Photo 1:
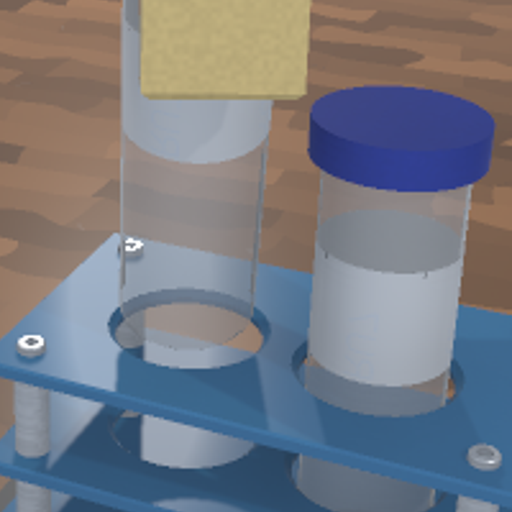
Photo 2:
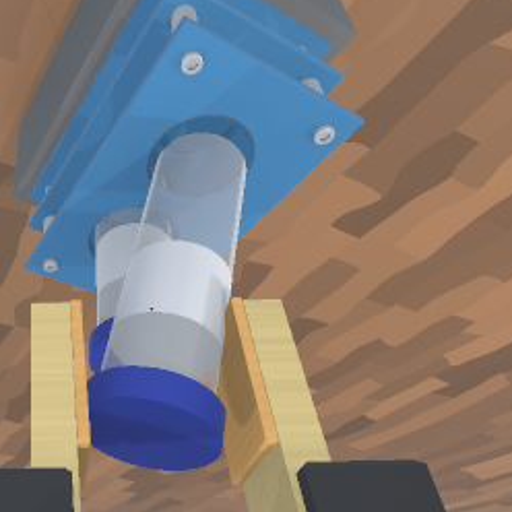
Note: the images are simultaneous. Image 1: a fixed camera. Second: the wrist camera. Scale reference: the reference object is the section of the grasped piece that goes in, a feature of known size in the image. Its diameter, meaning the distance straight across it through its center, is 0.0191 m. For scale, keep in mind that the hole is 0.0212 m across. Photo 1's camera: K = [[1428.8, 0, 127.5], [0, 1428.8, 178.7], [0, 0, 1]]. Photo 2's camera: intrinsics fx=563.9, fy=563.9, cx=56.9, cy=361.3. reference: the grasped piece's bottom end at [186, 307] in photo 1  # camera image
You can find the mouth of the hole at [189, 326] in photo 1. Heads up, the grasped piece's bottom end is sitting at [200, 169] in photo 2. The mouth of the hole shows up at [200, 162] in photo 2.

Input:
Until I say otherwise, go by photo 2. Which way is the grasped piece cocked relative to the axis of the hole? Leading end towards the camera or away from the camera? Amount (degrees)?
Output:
5° away

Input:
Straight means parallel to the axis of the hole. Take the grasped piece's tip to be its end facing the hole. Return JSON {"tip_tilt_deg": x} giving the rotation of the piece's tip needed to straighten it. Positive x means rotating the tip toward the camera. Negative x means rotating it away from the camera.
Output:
{"tip_tilt_deg": 5}

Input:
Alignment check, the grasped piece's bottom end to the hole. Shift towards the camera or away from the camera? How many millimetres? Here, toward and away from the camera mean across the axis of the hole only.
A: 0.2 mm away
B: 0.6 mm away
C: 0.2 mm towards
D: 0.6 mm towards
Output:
B

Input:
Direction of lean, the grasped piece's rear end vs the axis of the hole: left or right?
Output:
Left

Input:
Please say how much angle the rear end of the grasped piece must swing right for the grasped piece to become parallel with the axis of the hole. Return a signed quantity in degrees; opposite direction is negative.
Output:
13
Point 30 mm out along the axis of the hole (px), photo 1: [196, 131]
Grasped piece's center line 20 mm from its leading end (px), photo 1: [191, 196]
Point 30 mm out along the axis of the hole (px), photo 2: [216, 263]
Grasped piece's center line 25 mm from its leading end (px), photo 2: [184, 250]
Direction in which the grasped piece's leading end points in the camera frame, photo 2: [0.26, -0.81, 0.53]
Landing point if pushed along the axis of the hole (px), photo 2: [199, 160]
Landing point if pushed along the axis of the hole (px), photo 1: [185, 327]

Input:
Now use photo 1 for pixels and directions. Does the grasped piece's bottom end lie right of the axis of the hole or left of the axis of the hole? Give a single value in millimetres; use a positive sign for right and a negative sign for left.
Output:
-0.5
